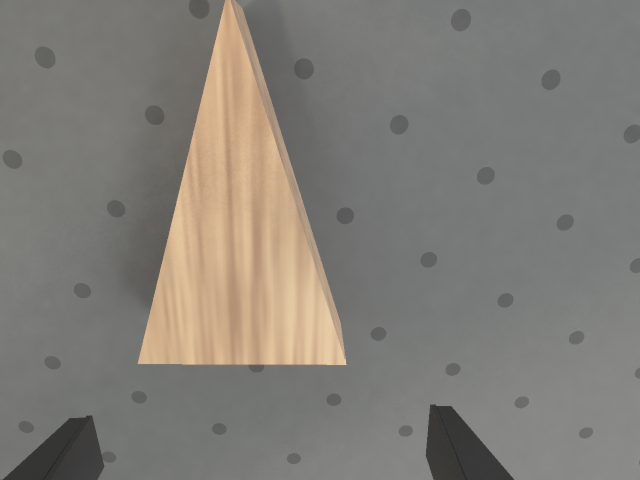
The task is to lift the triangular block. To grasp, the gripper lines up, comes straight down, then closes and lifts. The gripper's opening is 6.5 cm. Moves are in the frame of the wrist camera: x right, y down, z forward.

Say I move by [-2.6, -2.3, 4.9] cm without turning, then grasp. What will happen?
A finger hits the triangular block on the way in.
